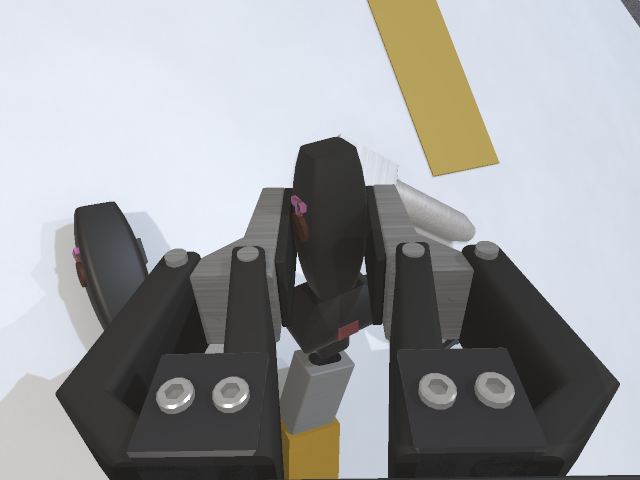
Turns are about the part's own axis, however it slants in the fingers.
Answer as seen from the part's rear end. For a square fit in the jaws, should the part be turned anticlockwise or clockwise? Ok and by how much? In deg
30° clockwise
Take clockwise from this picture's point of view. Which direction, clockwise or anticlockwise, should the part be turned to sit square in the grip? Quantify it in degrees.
30° clockwise
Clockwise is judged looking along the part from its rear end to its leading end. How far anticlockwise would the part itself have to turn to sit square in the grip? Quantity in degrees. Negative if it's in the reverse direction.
-30
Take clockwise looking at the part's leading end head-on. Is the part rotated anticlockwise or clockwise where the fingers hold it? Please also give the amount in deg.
30° clockwise
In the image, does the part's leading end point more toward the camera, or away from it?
away
